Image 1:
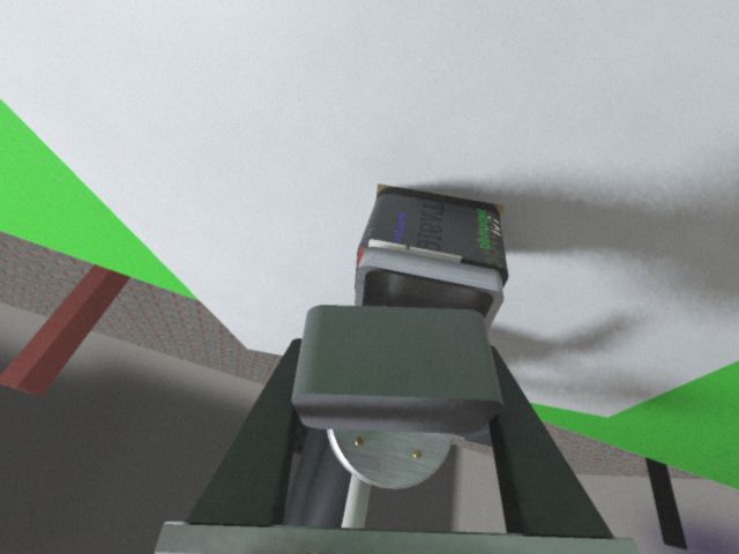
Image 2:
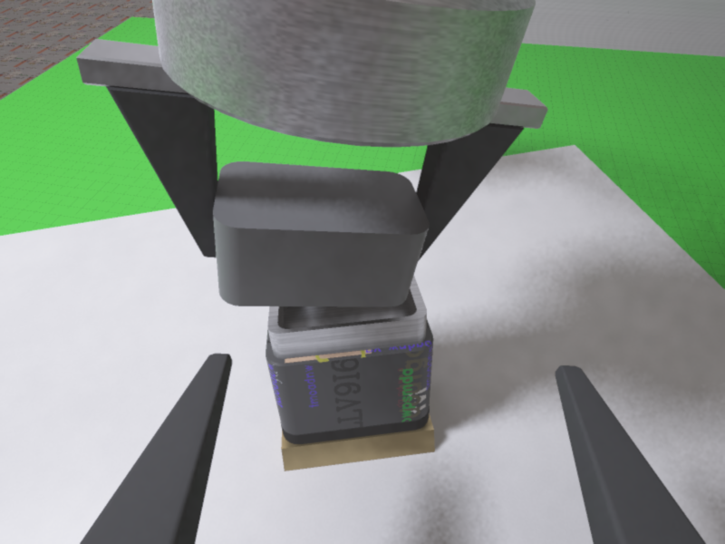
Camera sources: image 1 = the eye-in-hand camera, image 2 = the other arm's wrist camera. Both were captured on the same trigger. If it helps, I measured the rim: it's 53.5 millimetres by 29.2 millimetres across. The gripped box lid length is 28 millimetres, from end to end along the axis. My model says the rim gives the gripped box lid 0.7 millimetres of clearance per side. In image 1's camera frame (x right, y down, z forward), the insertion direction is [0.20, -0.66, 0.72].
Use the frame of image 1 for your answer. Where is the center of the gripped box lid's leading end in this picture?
(392, 333)
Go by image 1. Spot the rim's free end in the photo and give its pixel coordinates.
(423, 305)
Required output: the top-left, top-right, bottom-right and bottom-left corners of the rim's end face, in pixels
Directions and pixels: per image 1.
(357, 263), (508, 293), (481, 342), (353, 315)
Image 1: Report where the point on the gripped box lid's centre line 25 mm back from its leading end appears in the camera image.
(393, 404)
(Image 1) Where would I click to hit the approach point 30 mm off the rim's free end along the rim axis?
(415, 373)
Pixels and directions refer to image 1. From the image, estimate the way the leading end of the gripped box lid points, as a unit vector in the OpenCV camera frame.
[0.03, -0.78, 0.63]
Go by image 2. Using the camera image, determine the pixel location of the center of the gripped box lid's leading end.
(314, 269)
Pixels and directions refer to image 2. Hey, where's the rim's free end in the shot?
(345, 299)
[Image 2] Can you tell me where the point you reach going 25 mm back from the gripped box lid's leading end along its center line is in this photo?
(322, 205)
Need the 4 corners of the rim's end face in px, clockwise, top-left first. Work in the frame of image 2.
(271, 282), (411, 268), (429, 317), (266, 335)
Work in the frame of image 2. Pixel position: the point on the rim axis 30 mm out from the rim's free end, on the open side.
(339, 223)
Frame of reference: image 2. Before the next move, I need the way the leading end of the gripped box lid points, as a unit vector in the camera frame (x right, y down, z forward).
[-0.16, 0.75, 0.65]
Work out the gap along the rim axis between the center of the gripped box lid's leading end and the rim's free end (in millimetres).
14.9 mm
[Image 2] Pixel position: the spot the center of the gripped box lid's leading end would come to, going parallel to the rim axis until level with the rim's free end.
(319, 304)
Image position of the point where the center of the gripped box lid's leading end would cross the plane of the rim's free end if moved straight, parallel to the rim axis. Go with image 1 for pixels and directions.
(398, 303)
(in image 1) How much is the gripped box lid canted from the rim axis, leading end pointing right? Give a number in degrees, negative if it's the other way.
-10
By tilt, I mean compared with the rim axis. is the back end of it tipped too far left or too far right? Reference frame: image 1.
right
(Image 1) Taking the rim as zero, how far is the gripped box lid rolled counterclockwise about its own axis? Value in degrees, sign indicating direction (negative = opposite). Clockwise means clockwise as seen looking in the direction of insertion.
3
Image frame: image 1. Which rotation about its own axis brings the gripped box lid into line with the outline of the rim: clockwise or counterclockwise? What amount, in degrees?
Clockwise, 3°
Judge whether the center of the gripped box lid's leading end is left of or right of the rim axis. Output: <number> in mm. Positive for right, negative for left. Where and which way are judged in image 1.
-9.5
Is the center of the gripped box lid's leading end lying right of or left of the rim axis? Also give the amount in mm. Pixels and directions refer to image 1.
Left, 9.5 mm
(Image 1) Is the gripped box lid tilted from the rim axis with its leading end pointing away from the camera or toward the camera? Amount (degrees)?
Toward, 9°
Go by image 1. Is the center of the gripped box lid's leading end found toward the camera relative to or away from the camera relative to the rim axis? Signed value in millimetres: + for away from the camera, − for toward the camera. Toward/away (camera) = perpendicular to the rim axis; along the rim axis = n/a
1.2
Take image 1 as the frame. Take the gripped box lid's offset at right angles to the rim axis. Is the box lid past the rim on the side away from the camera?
Yes
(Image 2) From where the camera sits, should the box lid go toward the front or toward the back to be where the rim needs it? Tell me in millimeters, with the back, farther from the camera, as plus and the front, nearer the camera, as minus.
+1.8 mm
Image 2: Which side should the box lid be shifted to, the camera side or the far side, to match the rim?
The far side, 1.8 mm.
